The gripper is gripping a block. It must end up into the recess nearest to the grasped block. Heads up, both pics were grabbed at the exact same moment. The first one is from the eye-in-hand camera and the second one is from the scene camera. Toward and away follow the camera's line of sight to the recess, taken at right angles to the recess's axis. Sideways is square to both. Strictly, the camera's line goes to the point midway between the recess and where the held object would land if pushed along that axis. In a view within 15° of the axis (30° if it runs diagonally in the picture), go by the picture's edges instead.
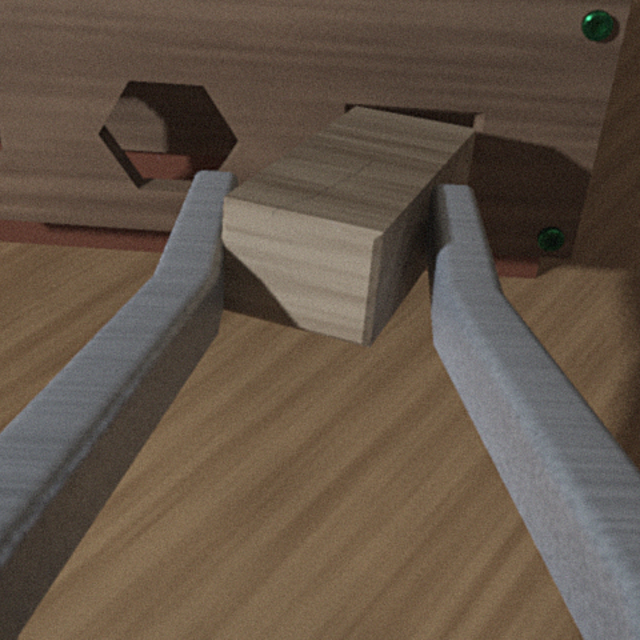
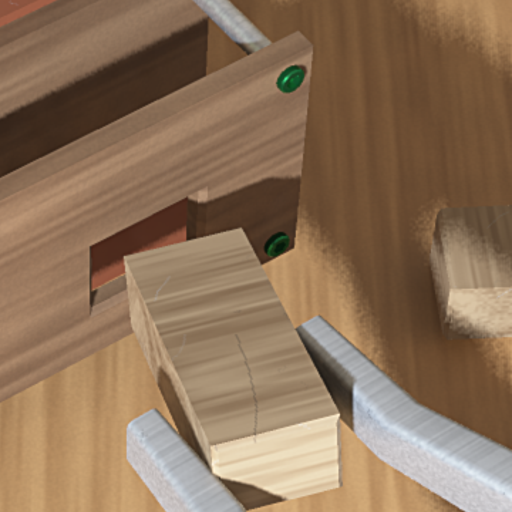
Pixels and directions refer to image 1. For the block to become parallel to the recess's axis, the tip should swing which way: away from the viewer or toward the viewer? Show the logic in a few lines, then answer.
Tip at (410, 160)
50 mm back along its center line: (316, 253)
If it were straight, that would be at (414, 330)
The difference has a component of 63.7 px toward the viewer
At about 5.31 px/mm, that's 63.7 / 5.31 = 12.0 mm
Its back end leans asin(12.0 / 50) = 14° that way, so its tip points away from the viewer
Answer: toward
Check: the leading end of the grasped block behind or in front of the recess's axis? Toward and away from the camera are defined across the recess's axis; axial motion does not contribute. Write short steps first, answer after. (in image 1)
Image 1: tip at (410, 160), recess at (410, 156)
Image 2: tip at (184, 274), recess at (148, 252)
Let g be the gap along the axis, d the offset away from image 1's camera, and s the offset to the right in image 1
s ≈ 0.2 mm
In image 1 it looks 0.9 mm out along the axis: 0.5 g + 0.86 d = 0.9
In image 2 it looks 7.8 mm out along the axis: 0.85 g + 0.5 d + 0.18 s = 7.8
Solving: g = 12.9 mm, d = -6.5 mm
Answer: in front
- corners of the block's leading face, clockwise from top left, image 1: (362, 110), (471, 131), (459, 210), (354, 187)
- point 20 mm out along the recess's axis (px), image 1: (410, 209)
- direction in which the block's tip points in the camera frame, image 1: [0.33, -0.35, 0.87]
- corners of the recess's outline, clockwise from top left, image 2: (94, 248), (202, 193), (199, 257), (95, 311)
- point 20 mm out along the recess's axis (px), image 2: (206, 317)
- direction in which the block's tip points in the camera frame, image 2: [-0.21, -0.62, 0.76]
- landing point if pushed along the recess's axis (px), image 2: (146, 232)
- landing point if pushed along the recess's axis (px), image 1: (410, 127)
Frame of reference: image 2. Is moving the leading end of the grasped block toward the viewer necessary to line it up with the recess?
no
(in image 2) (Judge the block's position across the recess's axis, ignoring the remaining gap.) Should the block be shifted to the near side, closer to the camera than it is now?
No
